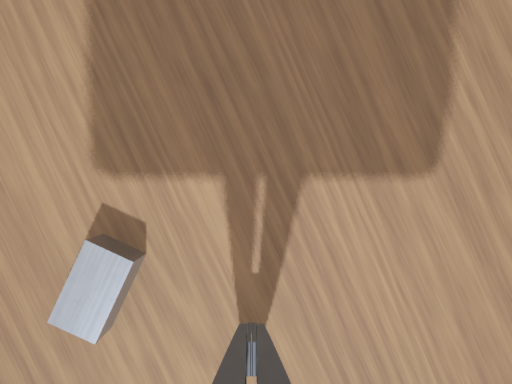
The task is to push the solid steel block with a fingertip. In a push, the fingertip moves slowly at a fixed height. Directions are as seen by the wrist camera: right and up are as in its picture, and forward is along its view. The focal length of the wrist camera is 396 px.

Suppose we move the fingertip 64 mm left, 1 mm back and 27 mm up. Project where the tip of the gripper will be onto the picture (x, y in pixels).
(93, 273)

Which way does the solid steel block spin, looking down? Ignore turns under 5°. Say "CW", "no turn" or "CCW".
CCW
